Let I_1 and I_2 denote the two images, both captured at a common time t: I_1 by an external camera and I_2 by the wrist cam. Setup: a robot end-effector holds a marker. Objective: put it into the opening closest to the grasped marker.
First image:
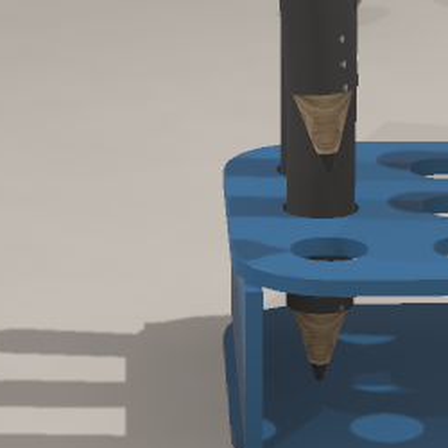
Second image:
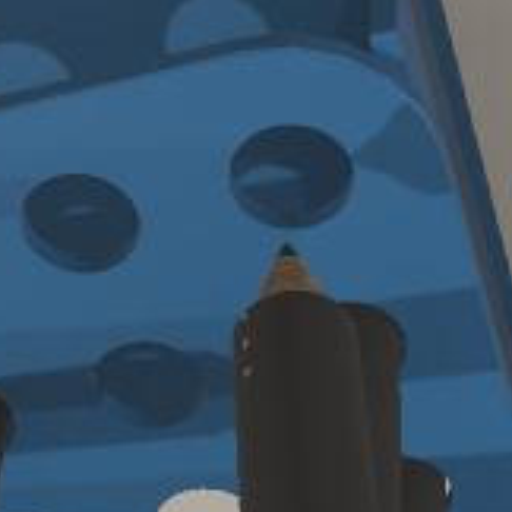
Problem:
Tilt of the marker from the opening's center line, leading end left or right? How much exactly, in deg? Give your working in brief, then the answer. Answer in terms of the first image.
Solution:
Leading end at (328,172)
20 mm back along its center line: (320,59)
If it were straight, that would be at (329,60)
The difference has a component of 9.6 px left
At about 5.82 px/mm, that's 9.6 / 5.82 = 1.6 mm
Its tail end leans asin(1.6 / 20) = 5° that way, so its leading end points right
So: Right, 5 degrees
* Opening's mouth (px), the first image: (329,249)
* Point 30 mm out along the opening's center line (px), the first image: (330,82)
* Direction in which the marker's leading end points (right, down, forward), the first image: [0.08, 0.94, 0.32]
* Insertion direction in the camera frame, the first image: [0.00, 0.93, 0.36]
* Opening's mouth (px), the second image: (291,178)
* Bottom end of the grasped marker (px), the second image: (286,248)
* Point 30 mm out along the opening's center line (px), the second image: (280,347)
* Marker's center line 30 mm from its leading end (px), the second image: (302,440)
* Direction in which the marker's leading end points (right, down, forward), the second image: [0.01, -0.67, 0.74]
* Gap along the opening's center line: 14.1 mm
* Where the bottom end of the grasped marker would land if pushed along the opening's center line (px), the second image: (291,173)
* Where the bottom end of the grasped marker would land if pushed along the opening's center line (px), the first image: (327,250)
